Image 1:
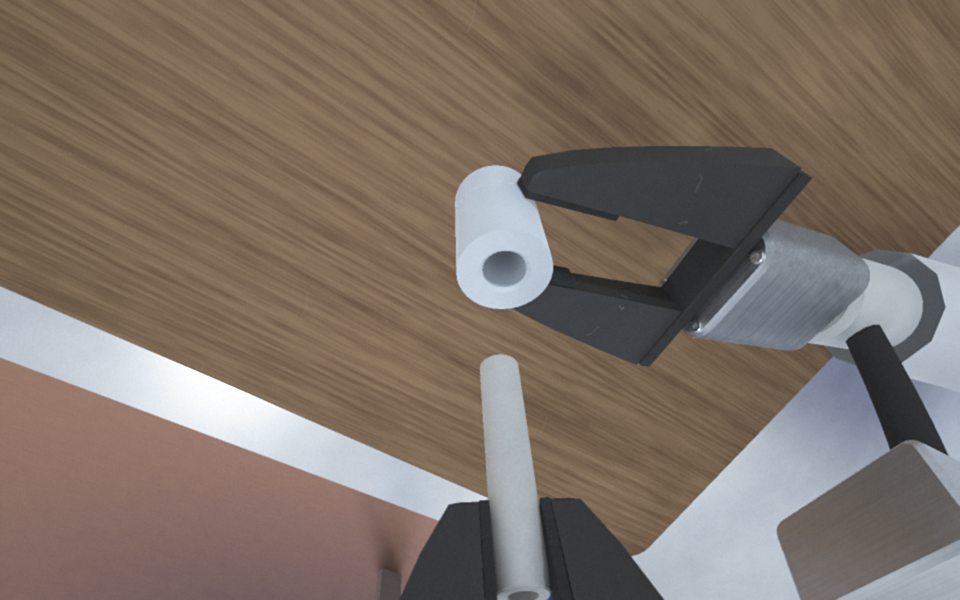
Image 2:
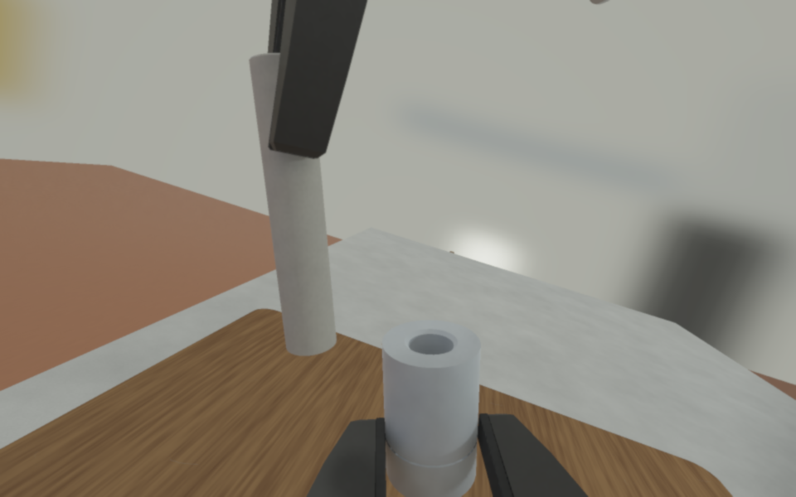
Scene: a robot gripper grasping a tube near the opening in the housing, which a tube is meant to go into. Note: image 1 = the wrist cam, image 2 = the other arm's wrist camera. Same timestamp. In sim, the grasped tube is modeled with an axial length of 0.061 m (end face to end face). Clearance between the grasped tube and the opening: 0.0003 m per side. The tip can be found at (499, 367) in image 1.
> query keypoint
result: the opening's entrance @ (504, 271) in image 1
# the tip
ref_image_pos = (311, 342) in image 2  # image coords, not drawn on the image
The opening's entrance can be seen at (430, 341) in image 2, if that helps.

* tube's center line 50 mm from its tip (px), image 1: (517, 539)
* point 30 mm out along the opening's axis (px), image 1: (517, 350)
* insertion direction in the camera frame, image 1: [-0.05, -0.63, 0.78]
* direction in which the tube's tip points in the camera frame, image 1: [-0.05, -0.64, 0.76]
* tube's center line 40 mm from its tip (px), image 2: (292, 169)
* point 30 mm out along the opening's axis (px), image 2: (431, 230)
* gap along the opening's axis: 6.1 mm
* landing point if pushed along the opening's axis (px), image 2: (313, 365)
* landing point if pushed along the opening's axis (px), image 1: (497, 353)
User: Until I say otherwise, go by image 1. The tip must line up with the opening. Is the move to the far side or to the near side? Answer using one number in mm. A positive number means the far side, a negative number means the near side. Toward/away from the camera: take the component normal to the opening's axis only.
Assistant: -30.6
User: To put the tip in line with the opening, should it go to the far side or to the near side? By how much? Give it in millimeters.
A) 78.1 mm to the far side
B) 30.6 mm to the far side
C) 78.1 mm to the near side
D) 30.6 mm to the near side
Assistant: D
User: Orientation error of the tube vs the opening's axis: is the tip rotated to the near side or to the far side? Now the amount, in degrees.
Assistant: near side, 1.4°
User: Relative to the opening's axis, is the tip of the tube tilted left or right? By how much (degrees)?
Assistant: right, 0.2°
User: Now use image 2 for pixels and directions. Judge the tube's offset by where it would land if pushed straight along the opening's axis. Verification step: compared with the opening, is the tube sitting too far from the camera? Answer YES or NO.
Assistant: NO
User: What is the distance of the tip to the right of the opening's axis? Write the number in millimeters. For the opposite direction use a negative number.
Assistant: -29.7
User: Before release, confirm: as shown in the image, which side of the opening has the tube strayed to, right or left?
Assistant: Left
